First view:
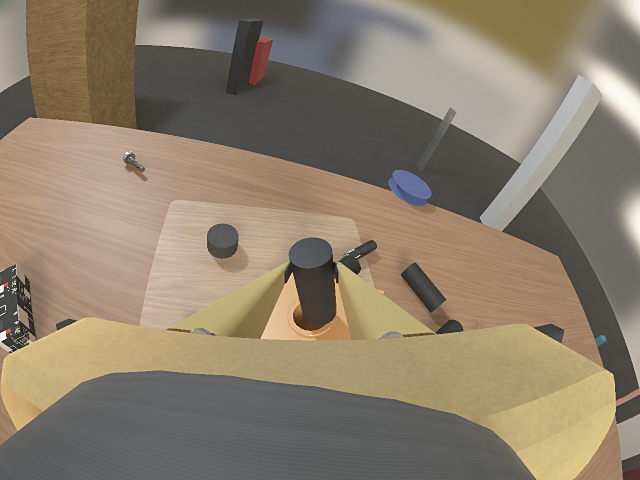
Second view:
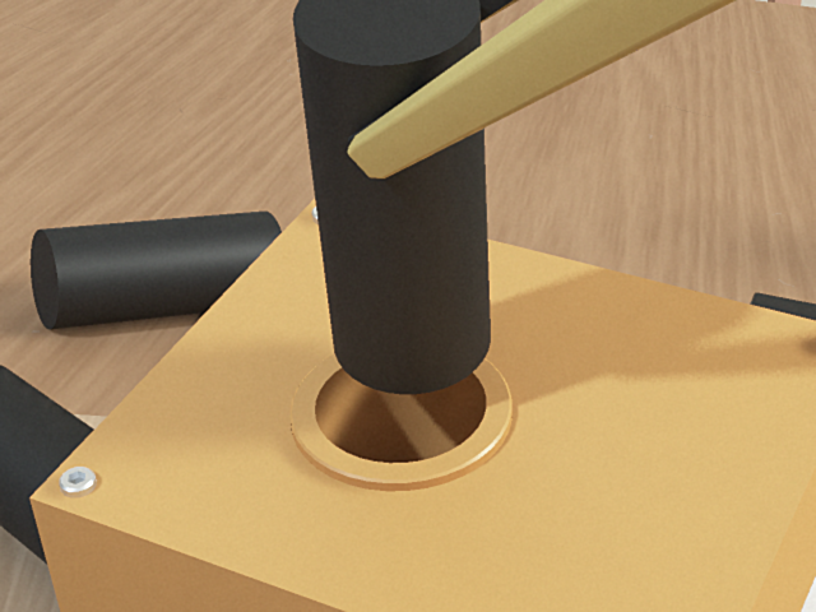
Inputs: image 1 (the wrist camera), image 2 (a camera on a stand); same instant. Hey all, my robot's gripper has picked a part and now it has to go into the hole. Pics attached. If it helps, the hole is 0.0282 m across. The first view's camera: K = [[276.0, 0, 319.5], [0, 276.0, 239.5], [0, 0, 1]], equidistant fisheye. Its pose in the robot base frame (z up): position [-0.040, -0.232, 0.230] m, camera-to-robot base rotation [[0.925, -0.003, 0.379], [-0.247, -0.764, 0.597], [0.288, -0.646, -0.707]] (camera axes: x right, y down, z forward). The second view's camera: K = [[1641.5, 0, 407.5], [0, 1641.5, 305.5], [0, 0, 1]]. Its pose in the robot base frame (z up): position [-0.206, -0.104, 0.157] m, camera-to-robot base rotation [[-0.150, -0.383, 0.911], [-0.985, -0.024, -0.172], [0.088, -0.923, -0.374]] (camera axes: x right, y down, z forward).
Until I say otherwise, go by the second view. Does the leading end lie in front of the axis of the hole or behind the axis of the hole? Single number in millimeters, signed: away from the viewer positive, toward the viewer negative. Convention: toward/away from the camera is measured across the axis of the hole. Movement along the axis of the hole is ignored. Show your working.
The second view: leading end at (411, 337), hole at (400, 403)
The first view: leading end at (319, 310), hole at (310, 315)
Let g be the gap along the axis, d the offset away from the second view's camera, and s the offset to the right in the second view
s ≈ 2.6 mm
In the second view it looks 10.7 mm out along the axis: 0.75 g + 0.66 d = 10.7
In the first view it looks 6.7 mm across the axis (right is positive): 0.99 d + 0.12 s = 6.7
Solving: g = 8.6 mm, d = 6.5 mm
Answer: 6.5
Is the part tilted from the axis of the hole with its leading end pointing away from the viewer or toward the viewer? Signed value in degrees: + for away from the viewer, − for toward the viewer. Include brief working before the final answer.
Leading end at (411, 337)
50 mm back along its center line: (392, 86)
If it were straight, that would be at (394, 69)
The difference has a component of 15.1 px toward the viewer
At about 3.48 px/mm, that's 15.1 / 3.48 = 4.3 mm
Its tail end leans asin(4.3 / 50) = 5° that way, so its leading end points away from the viewer
Answer: 5
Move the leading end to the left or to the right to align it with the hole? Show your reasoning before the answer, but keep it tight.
Leading end at (411, 337), hole at (400, 403)
Gap along the axis ≈ 8.5 mm
Pushed straight in, it lands at (414, 377)
Its miss has a component of 15.8 px to the right
Scale that way ≈ 6.04 px/mm
Offset = 15.8 / 6.04 = 2.6 mm
Answer: left
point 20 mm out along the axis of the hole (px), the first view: (310, 300)
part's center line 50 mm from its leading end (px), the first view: (312, 266)
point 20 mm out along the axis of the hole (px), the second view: (393, 307)
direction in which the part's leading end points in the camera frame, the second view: [0.06, 0.73, 0.68]
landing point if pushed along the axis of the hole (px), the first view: (319, 316)
